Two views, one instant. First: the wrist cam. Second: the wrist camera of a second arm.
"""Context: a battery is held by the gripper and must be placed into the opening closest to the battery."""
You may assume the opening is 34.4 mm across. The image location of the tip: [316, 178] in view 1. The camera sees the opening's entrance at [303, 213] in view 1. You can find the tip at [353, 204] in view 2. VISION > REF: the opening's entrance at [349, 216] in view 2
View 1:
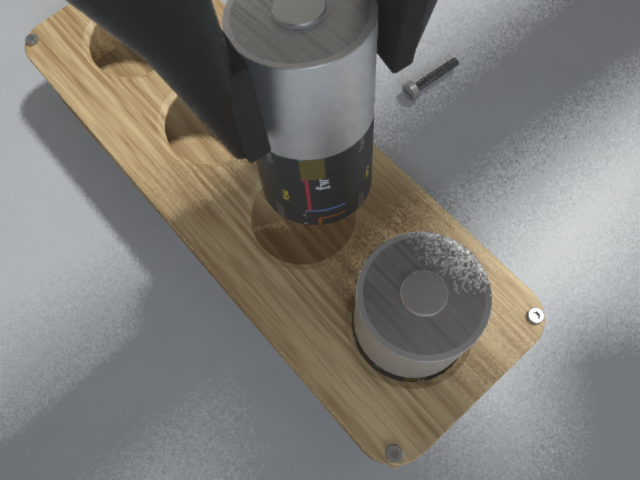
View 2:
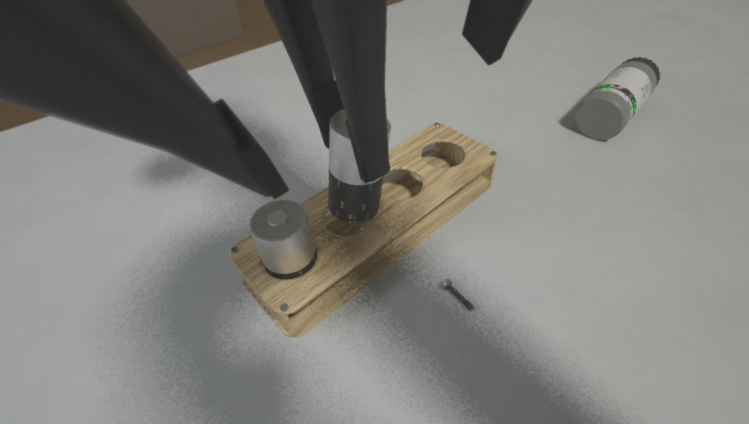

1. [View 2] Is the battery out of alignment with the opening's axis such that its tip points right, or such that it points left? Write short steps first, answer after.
Tip at [353, 204]
30 mm back along its center line: [356, 168]
If it were straight, that would be at [349, 168]
The difference has a component of 7.8 px right
At about 1.7 px/mm, that's 7.8 / 1.7 = 4.6 mm
Its upper end leans asin(4.6 / 30) = 9° that way, so its tip points left
Final answer: Left
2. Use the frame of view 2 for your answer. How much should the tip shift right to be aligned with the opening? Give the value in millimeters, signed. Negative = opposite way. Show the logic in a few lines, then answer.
Tip at [353, 204], opening at [349, 216]
Gap along the axis ≈ 15.7 mm
Pushed straight in, it lands at [355, 221]
Its miss has a component of 5.8 px right
Scale that way ≈ 1.48 px/mm
Offset = 5.8 / 1.48 = 3.9 mm
Final answer: -3.9
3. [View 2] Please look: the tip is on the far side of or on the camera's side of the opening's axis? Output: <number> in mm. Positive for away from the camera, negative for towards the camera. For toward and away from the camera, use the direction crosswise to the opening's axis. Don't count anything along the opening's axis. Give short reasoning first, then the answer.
View 2: tip at [353, 204], opening at [349, 216]
View 1: tip at [316, 178], opening at [303, 213]
Let g be the gap along the axis, d the offset away from view 2's camera, and s the offset to the right in view 2
s ≈ 3.9 mm
In view 2 it looks 6.9 mm out along the axis: 0.69 g + 0.72 d - 0.01 s = 6.9
In view 1 it looks 5.7 mm across the axis (right is positive): -1.0 d + 0.04 s = 5.7
Solving: g = 15.8 mm, d = -5.5 mm
Final answer: -5.5
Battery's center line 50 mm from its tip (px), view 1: [303, 51]
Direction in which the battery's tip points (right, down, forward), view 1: [0.07, 0.49, 0.87]
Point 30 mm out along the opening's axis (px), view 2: [344, 183]
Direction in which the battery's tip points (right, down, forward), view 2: [-0.10, 0.71, 0.70]
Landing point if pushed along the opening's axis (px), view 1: [318, 199]
